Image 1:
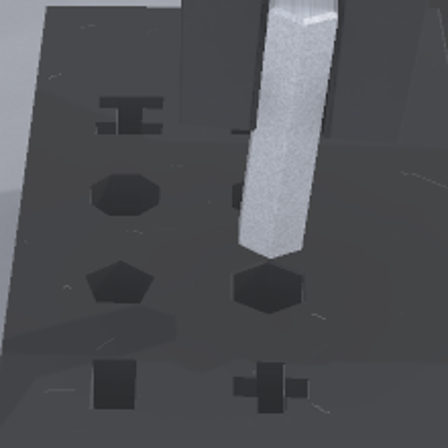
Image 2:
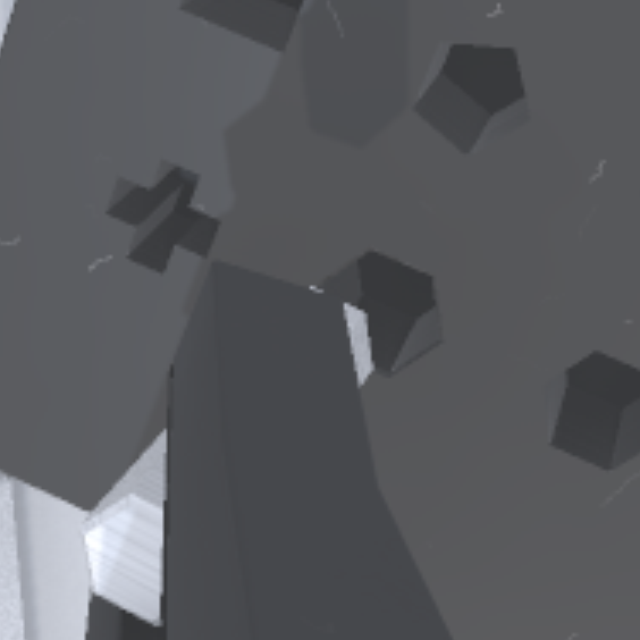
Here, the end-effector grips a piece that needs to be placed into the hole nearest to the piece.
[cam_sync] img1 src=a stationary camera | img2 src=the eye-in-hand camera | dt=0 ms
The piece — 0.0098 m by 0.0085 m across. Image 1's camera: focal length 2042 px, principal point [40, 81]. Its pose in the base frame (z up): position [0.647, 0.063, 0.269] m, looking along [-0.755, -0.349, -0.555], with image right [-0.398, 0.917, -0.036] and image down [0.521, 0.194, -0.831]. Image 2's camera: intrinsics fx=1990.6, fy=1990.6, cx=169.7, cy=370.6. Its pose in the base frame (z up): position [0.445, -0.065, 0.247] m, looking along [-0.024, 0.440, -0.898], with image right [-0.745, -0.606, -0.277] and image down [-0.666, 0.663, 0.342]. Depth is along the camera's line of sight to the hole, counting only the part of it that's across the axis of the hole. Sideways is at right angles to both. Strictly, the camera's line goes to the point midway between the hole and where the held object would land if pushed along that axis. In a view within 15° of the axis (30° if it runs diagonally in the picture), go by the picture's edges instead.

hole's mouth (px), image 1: [268, 286]
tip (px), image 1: [269, 237]
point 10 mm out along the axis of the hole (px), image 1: [269, 230]
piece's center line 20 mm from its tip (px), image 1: [286, 124]
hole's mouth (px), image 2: [379, 313]
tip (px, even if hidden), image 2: [321, 339]
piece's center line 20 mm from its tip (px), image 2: [242, 438]
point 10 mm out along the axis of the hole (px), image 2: [357, 351]
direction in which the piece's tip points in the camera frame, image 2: [0.36, -0.38, 0.85]
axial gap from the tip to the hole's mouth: 11.1 mm
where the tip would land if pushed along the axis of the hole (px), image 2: [348, 297]
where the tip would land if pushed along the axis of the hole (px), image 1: [267, 300]

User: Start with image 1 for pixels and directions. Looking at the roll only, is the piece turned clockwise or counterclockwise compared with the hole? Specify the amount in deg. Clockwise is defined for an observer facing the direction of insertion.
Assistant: 1.4° clockwise

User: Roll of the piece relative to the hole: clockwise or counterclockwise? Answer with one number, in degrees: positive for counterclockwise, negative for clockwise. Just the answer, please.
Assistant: -1.4

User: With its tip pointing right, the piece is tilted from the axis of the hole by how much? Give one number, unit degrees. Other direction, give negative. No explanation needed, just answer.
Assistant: -4.7

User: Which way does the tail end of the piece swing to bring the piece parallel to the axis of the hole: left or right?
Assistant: left

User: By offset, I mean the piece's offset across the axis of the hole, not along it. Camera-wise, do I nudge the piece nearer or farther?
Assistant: farther

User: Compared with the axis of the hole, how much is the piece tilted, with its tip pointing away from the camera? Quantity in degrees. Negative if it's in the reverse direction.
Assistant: +3.5

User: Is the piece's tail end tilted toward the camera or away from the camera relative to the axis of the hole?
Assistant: toward
